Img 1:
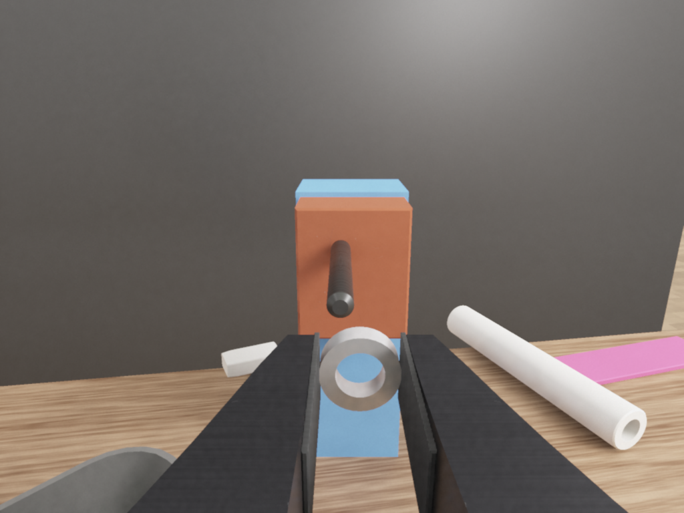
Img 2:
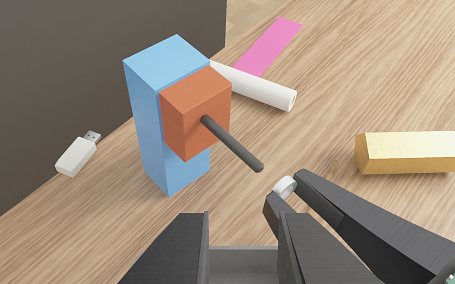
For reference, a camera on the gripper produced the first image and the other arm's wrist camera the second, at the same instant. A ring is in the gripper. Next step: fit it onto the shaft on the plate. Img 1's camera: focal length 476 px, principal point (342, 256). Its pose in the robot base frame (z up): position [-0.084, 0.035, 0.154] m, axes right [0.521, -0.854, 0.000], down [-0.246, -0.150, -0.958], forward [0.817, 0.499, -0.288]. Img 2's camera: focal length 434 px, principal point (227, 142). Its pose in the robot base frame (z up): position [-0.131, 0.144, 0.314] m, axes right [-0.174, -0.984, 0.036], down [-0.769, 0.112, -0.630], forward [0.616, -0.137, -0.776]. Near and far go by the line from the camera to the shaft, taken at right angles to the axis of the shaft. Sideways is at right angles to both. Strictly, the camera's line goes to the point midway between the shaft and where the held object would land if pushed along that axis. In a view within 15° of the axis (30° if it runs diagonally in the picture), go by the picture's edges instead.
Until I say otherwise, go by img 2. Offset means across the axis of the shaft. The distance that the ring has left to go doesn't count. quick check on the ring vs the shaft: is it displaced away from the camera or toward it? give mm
away from the camera, 9.4 mm

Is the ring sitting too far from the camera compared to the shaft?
Yes

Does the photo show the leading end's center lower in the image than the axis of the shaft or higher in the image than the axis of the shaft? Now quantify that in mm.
0.4 mm lower

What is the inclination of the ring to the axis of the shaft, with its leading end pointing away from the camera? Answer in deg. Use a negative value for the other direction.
0
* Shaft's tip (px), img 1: (340, 307)
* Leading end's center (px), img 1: (359, 362)
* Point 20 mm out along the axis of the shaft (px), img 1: (339, 345)
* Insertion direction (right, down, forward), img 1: [0.00, -0.29, 0.96]
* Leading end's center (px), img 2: (279, 186)
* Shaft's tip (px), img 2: (261, 169)
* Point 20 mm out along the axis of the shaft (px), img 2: (286, 192)
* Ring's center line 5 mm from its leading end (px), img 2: (285, 192)
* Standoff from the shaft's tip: 11.9 mm
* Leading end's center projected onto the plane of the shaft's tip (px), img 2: (265, 174)
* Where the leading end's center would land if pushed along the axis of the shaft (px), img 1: (357, 338)

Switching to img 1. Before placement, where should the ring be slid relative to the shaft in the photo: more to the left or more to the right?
It should be slid more to the left.

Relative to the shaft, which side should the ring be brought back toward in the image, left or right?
Left
